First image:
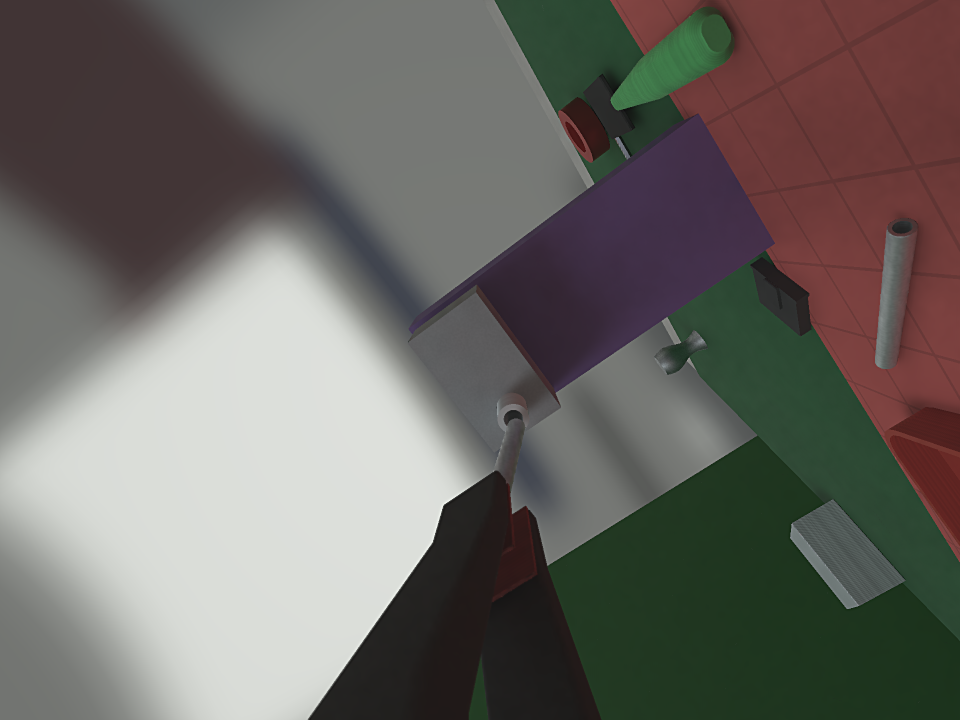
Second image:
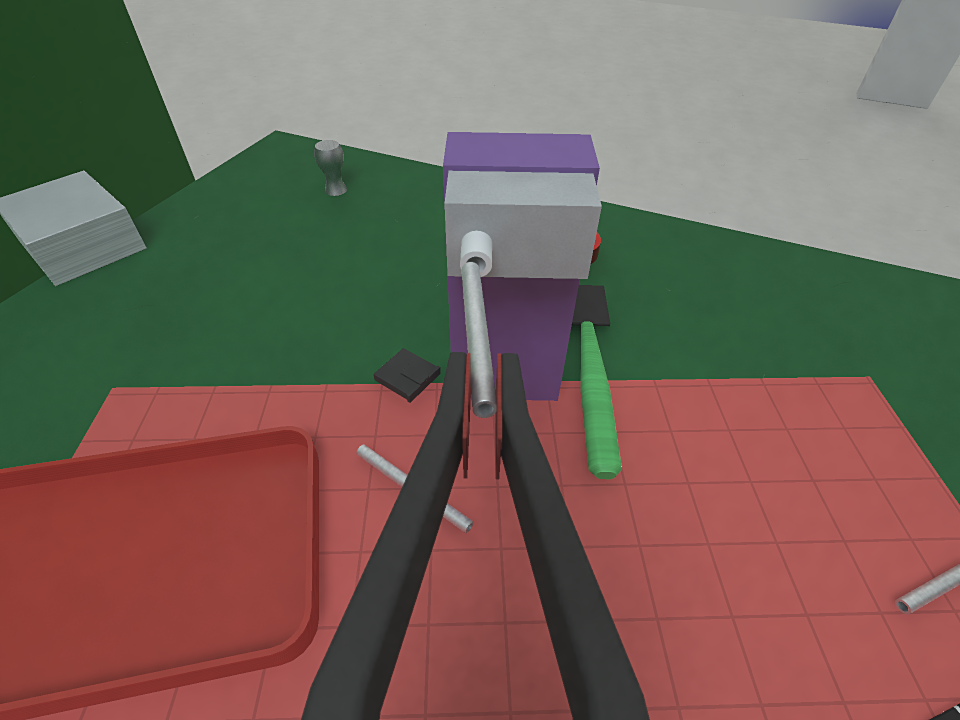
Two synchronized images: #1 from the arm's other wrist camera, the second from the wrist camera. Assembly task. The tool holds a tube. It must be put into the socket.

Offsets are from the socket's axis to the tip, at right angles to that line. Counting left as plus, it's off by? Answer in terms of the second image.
1.9 mm
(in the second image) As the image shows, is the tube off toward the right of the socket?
No
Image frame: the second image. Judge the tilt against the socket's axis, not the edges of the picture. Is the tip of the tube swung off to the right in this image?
No.
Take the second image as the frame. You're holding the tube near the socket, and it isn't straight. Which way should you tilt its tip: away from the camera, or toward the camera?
toward
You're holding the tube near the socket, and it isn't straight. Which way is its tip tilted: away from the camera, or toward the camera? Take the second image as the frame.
away
